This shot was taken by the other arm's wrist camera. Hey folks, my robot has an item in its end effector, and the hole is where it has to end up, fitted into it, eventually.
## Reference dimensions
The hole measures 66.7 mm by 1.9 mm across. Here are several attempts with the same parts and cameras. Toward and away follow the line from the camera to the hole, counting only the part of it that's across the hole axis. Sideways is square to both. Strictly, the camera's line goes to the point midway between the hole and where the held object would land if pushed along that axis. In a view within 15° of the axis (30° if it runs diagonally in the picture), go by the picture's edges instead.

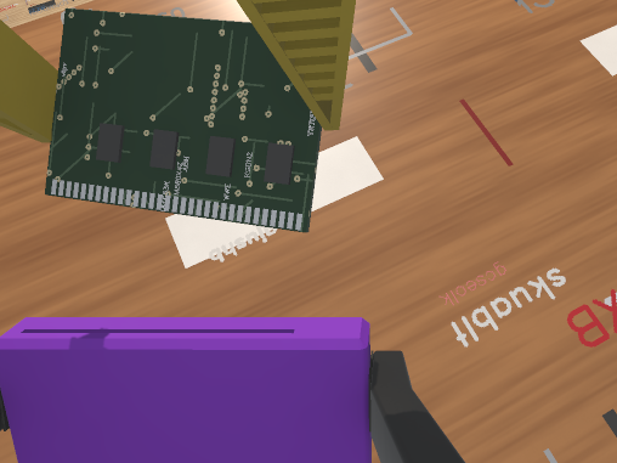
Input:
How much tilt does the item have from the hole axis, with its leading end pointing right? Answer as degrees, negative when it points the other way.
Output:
-13.1
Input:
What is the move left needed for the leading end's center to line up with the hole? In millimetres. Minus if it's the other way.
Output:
+6.3
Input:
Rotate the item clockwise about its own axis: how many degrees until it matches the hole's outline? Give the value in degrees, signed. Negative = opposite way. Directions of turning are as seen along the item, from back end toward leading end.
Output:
-11.3
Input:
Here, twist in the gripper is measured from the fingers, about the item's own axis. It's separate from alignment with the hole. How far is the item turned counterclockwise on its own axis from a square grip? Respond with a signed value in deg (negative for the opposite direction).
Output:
+2.3
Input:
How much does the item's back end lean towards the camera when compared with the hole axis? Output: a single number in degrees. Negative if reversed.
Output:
-11.5
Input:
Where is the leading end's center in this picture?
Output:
x=171, y=213

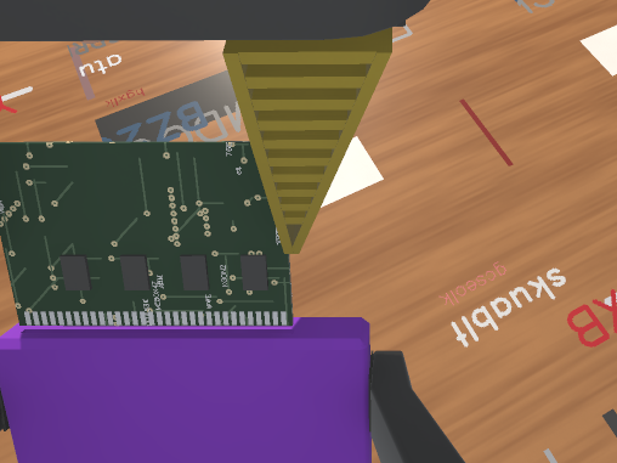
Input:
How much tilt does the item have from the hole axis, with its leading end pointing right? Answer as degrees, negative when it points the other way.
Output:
0.0
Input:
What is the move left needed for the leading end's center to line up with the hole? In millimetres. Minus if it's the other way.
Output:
0.0
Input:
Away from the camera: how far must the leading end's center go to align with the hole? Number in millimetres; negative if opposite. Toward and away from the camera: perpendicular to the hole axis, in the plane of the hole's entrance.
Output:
0.0
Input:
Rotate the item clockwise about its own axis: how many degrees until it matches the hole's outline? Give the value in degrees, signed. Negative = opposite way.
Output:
0.0
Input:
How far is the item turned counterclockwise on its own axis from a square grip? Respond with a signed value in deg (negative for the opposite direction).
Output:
0.0
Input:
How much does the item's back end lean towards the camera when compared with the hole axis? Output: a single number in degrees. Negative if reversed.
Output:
0.0
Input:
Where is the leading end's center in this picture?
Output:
x=157, y=324

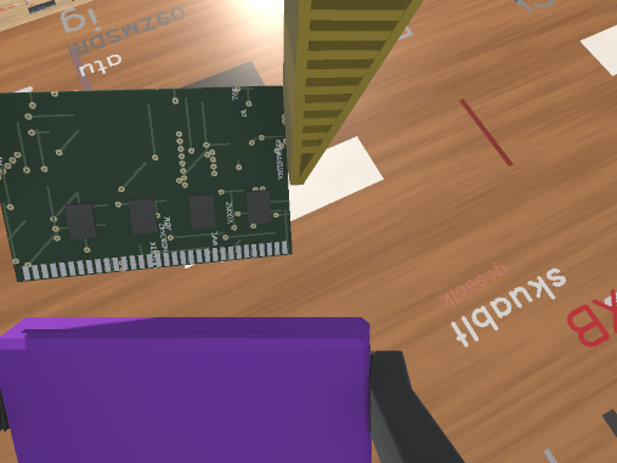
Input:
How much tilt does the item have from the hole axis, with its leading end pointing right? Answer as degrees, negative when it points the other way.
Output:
0.0
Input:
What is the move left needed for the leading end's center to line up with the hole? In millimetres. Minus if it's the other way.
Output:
+3.1
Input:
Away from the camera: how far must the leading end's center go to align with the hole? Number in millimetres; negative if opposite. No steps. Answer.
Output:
-11.8
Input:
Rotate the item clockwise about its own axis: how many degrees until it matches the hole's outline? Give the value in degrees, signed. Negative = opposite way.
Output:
+16.4
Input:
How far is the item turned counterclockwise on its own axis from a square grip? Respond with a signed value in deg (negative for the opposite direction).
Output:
0.0
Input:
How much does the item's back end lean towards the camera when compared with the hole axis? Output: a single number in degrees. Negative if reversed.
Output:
0.0
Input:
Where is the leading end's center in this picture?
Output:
x=162, y=266

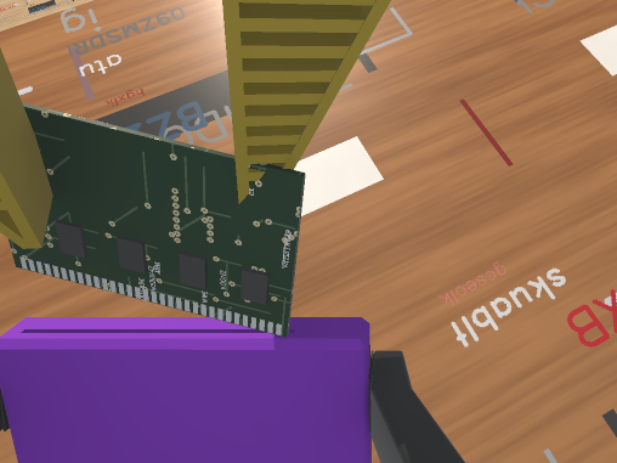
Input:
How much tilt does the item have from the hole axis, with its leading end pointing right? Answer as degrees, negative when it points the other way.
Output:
-1.8
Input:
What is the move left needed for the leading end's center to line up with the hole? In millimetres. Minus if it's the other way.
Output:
-0.5
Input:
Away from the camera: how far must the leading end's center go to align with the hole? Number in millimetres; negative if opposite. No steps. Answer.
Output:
+2.9
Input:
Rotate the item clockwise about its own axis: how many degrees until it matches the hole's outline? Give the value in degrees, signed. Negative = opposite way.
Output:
-8.0
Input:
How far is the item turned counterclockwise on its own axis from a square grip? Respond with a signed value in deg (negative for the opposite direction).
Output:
-23.4
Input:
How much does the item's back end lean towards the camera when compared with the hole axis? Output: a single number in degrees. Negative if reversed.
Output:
+21.5
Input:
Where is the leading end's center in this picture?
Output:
x=151, y=300

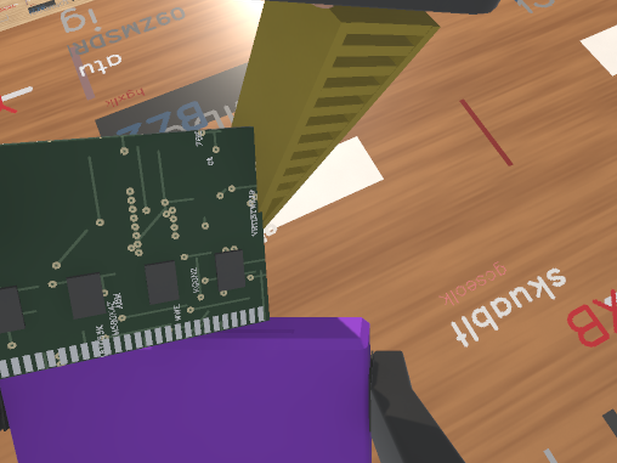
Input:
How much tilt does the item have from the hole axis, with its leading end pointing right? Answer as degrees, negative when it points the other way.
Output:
0.0
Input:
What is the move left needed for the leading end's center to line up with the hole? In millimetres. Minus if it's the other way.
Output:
-9.8
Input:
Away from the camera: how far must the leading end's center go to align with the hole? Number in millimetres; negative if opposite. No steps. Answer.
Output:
+18.1
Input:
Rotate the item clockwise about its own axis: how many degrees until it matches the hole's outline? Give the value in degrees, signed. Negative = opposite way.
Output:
+27.5
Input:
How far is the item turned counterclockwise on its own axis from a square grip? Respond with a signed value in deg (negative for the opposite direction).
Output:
-16.6
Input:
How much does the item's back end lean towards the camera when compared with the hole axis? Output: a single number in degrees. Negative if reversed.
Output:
0.0
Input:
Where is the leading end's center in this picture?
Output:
x=112, y=353

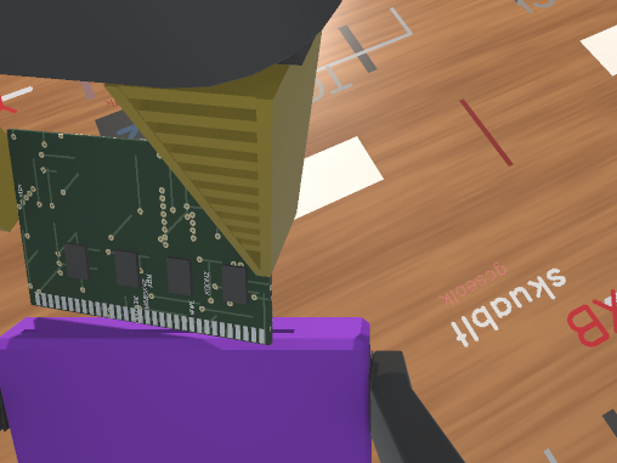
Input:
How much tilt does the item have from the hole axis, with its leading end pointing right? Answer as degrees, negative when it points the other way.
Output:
-2.9
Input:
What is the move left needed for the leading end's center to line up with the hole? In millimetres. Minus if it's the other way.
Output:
-2.4
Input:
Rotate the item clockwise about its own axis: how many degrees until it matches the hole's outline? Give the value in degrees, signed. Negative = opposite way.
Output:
-14.2
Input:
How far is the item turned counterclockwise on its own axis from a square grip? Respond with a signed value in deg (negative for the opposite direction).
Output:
+2.2
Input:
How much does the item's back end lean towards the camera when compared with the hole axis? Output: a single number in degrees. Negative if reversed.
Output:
-0.4
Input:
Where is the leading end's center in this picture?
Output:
x=146, y=323

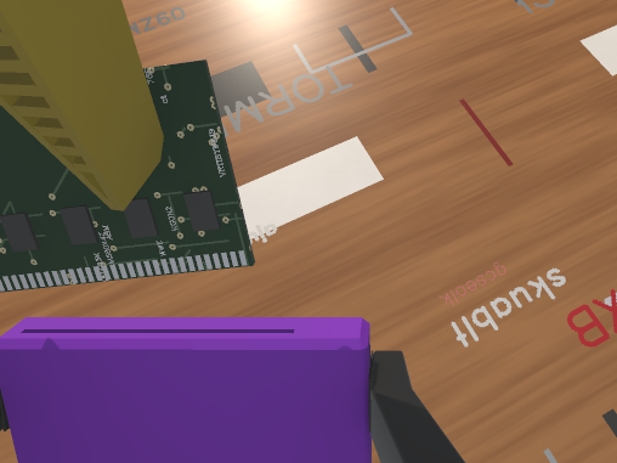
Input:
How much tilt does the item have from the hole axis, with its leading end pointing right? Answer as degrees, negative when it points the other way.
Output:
+8.3
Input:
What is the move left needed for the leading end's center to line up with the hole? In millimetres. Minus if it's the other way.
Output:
-7.7
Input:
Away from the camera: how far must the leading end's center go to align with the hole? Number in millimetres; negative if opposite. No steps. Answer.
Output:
+1.4
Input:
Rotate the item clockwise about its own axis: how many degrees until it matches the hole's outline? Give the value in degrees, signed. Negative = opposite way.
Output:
-2.3
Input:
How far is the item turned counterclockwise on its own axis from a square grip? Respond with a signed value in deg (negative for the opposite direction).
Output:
+21.5
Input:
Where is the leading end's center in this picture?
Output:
x=114, y=279

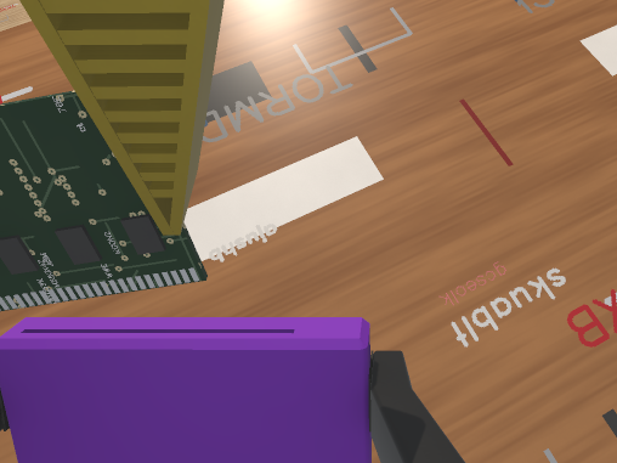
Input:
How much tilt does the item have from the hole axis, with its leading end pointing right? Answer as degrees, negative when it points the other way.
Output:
+16.1
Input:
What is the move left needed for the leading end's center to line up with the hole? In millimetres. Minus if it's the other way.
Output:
-18.4
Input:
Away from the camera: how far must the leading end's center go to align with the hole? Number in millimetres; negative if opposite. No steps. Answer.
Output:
+1.5
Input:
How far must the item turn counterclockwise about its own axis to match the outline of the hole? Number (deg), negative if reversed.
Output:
0.0
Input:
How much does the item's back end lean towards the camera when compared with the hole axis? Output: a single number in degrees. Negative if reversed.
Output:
+10.0
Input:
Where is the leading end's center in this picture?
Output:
x=63, y=300
